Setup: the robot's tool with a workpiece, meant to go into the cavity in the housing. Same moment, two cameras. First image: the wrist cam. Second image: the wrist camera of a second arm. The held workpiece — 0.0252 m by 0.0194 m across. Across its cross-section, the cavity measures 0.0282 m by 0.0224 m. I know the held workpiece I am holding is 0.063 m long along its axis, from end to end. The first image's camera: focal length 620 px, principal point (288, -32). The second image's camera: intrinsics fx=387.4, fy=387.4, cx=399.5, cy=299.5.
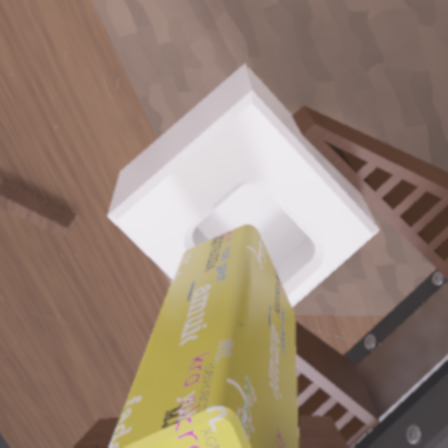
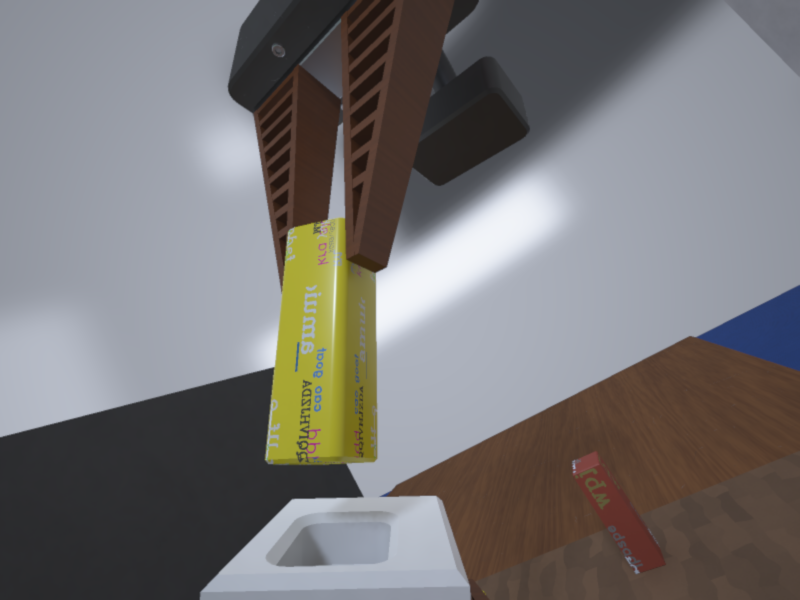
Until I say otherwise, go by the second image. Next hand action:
Swing the workpiece's back end 11 degrees to the near side, pivoting on its tip. Roll it 17 degrees counterclockwise, as seen from its back end. Move the workpiece 0.4 cm right and 0.4 cm to the near side. Then slide it straight in.
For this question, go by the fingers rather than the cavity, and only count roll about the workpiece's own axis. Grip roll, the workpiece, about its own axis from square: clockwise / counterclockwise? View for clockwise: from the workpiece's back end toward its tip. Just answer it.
Counterclockwise
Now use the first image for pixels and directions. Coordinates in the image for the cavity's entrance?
(255, 247)
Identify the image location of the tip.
(237, 286)
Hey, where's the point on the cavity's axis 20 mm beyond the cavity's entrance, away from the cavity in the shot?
(263, 298)
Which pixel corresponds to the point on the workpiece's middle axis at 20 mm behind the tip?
(229, 336)
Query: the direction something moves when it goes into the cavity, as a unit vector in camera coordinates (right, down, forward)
[-0.14, -0.12, 0.98]
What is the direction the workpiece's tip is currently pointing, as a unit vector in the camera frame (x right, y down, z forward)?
[0.00, 0.02, 1.00]
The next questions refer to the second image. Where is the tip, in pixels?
(325, 463)
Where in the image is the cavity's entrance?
(340, 534)
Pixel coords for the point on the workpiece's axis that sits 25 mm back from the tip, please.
(329, 362)
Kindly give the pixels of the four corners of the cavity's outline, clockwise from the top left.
(306, 515), (391, 513), (386, 559), (269, 562)
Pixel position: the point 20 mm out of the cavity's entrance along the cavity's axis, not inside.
(340, 440)
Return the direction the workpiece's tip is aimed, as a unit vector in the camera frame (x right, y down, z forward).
[0.03, 0.91, -0.41]
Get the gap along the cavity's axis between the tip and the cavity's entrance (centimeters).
1.5
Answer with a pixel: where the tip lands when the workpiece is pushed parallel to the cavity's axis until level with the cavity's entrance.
(324, 529)
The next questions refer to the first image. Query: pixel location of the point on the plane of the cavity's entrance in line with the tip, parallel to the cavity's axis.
(234, 250)
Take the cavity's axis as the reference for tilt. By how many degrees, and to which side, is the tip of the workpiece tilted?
7° to the right
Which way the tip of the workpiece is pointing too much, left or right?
It points too much to the right.
